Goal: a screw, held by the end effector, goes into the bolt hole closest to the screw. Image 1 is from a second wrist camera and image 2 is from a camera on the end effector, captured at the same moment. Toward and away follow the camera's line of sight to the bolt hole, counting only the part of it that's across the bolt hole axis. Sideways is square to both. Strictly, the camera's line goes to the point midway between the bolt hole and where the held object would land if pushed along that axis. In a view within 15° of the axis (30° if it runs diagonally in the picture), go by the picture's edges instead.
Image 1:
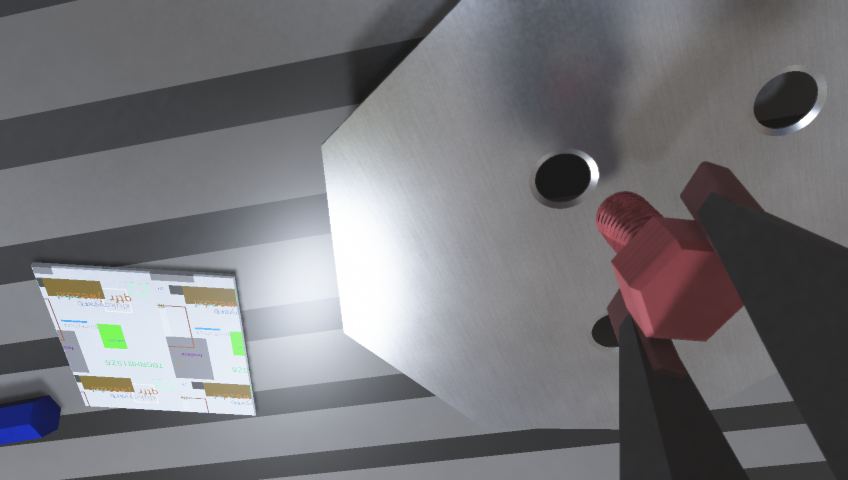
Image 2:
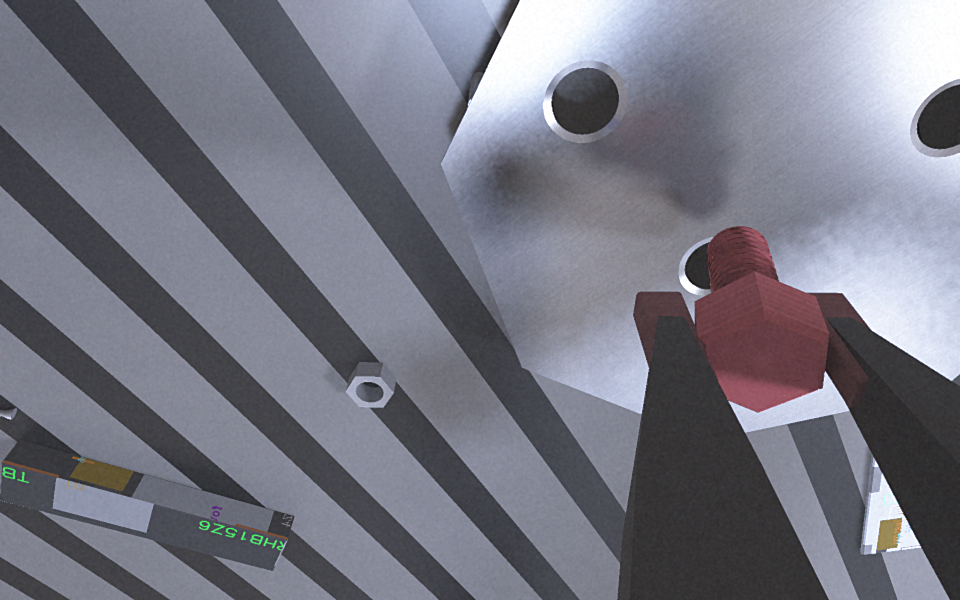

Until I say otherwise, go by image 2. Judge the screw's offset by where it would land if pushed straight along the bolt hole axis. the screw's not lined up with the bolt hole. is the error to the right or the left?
to the right

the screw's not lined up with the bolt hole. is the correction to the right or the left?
to the left

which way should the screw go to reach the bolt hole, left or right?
left

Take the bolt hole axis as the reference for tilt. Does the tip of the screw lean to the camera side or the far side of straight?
It leans to the far side, by 6.5°.

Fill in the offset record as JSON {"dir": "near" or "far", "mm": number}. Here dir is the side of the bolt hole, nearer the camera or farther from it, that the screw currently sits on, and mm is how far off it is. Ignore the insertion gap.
{"dir": "near", "mm": 13.3}

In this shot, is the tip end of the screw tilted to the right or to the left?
It's tilted to the right.
